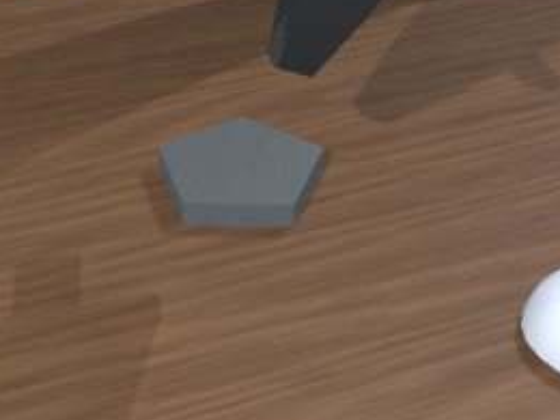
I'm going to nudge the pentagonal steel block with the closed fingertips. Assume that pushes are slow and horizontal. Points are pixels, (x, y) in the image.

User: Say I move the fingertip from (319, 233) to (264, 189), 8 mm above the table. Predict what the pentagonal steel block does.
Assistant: It slides along with almost no turn.
